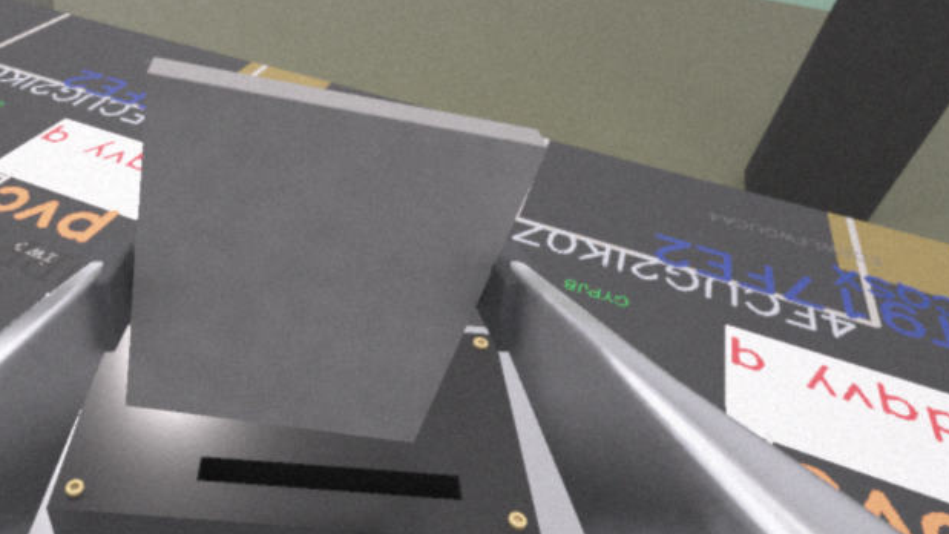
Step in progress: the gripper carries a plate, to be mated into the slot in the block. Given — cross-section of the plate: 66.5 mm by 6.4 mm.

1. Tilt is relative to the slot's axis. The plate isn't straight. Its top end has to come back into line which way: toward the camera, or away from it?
toward

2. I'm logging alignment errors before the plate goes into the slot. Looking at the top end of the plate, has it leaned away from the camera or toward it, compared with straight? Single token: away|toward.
away

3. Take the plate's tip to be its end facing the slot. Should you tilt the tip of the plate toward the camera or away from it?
away

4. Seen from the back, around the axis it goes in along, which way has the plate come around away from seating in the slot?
Counterclockwise

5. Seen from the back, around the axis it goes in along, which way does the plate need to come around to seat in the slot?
Clockwise

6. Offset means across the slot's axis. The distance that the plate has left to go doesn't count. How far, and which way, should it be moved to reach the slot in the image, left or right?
15.4 mm right

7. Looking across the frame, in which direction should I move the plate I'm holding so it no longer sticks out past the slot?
To the right.

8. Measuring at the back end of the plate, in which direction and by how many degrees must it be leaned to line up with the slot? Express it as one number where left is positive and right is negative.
+7°

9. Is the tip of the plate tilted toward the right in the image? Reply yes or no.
no

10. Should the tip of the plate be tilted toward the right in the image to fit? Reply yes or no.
yes

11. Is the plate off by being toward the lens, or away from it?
Toward the lens, 2.4 mm.
